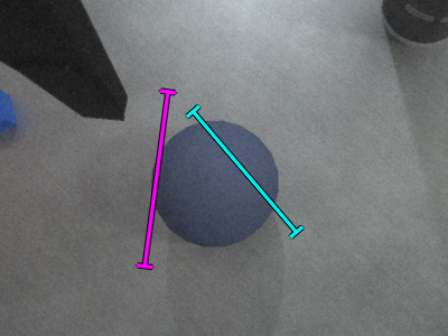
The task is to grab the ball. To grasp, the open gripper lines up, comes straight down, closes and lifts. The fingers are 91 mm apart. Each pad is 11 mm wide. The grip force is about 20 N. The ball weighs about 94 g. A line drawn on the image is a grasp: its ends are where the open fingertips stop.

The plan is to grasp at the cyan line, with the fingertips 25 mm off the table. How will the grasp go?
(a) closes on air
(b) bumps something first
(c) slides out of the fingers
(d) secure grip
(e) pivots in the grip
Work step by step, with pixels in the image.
Open fingertips: (193, 111) and (296, 232)
Way in: clear.
The fingers overlap it by 40 mm from their tips.
Width at the pads: 62 mm
Once gripped, the pads press on it about 20° from head-on.
Weight: about 94 g
Center of mass: (216, 183), 16 mm horizontally from the middle of where it's gripped
The pads can hold that.
Answer: d
